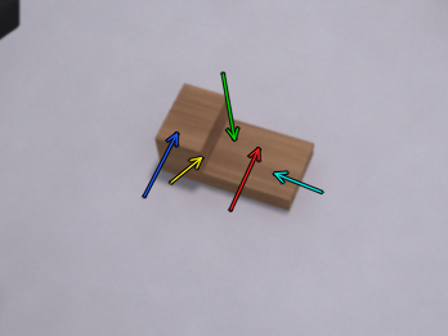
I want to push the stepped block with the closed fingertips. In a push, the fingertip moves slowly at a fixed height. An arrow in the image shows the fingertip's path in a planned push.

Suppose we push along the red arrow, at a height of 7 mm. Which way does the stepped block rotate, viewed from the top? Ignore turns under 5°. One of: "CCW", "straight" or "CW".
CCW
